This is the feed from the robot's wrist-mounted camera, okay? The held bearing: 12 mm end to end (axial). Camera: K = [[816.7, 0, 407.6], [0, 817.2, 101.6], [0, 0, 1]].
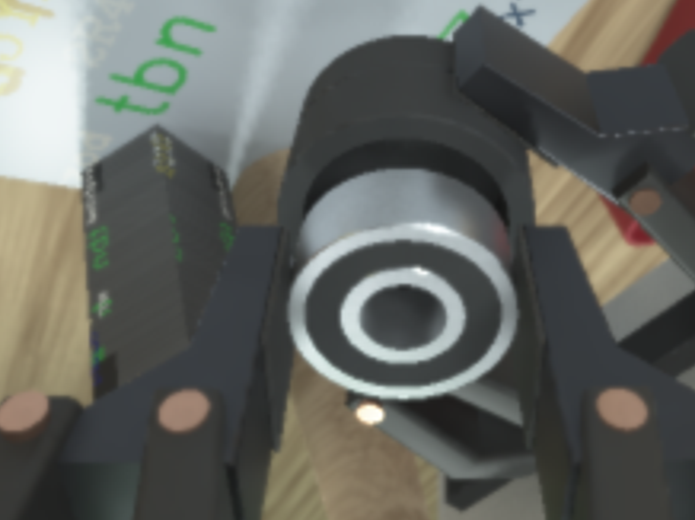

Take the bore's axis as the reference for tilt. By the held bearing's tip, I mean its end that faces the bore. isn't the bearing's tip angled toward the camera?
no

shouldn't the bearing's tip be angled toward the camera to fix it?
yes

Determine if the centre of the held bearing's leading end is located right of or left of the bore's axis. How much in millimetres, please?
Left, 0.1 mm

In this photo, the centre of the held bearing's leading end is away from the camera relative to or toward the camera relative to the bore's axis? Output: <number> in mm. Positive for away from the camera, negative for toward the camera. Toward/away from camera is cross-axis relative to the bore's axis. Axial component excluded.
0.0

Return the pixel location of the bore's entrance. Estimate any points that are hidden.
(405, 222)

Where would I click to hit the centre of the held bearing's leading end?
(403, 257)

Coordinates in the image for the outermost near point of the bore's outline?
(411, 138)

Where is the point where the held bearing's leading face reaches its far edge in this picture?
(398, 335)

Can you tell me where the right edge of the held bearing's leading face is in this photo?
(508, 261)

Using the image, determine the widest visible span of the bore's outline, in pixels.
206 px

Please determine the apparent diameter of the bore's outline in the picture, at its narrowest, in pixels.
157 px

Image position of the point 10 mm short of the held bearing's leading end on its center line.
(403, 308)

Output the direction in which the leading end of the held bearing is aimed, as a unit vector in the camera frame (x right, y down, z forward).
[-0.01, -0.49, 0.87]

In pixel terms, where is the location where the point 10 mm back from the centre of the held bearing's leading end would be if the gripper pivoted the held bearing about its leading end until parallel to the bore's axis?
(399, 311)

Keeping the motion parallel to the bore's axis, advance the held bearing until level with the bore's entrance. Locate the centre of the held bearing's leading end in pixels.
(405, 222)

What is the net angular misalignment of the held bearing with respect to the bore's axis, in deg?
4°
